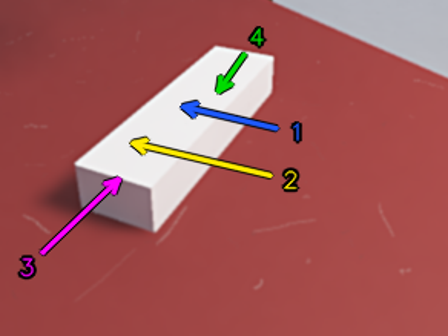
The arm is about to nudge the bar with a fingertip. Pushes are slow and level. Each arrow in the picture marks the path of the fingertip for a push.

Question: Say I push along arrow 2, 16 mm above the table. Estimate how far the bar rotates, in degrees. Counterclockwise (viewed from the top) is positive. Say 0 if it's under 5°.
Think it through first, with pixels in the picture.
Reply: The push goes from (270, 175) to (133, 143).
In the picture, it goes mostly left.
The center of mass is at (191, 121). Projected to the push's height, it's at (191, 109).
The push's line passes below the center of mass.
Pushing left, below the center of mass, turns it clockwise.
Answer: -31
